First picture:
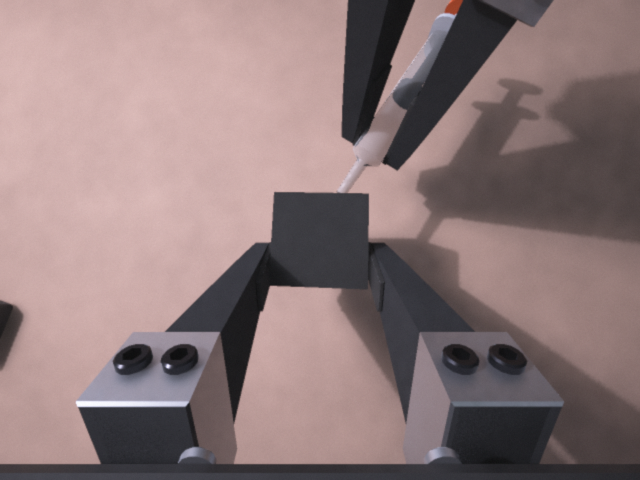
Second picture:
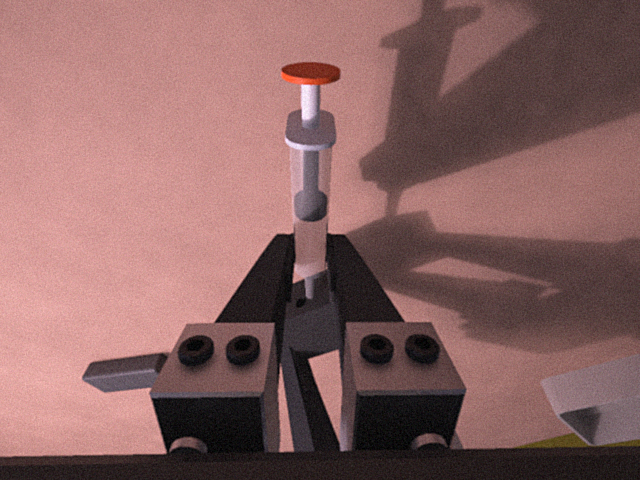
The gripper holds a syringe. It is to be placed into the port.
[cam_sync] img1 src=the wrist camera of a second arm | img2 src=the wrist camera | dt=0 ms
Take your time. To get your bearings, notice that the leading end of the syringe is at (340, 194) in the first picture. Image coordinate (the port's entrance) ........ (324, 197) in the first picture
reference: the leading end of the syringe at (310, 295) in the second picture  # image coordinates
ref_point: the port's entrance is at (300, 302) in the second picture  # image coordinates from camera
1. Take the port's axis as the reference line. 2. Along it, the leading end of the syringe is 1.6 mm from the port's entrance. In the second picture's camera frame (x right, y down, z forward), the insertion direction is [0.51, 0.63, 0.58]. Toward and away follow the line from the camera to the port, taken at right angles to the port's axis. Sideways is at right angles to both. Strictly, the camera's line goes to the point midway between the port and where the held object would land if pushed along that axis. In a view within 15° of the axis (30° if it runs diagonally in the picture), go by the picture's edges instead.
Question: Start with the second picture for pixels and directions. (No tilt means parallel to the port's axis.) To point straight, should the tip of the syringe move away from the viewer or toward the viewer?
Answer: toward

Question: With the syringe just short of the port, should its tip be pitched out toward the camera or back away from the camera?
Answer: Out toward the camera

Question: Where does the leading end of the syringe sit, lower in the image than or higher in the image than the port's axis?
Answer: higher

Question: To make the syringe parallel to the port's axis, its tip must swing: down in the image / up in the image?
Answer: up

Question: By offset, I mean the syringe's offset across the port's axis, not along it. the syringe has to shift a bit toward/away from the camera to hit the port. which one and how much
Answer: away, 3 mm

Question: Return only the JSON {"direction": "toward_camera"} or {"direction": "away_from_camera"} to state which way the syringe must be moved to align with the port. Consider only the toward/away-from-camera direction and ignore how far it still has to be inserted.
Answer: {"direction": "away_from_camera"}

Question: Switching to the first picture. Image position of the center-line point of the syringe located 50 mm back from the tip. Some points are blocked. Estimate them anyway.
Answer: (406, 98)

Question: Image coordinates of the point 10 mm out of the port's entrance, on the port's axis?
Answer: (325, 174)

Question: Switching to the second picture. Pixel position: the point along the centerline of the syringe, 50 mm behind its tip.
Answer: (310, 209)

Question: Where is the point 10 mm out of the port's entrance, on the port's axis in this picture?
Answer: (288, 290)

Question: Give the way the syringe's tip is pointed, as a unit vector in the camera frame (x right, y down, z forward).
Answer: [-0.02, 0.74, 0.67]

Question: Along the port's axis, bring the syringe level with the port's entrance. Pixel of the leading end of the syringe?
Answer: (312, 297)

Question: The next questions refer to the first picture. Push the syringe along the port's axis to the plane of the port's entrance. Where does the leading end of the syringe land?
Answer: (340, 198)

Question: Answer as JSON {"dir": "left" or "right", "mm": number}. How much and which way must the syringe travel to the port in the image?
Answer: {"dir": "left", "mm": 6}

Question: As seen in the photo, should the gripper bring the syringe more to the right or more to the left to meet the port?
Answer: It should bring it more to the left.
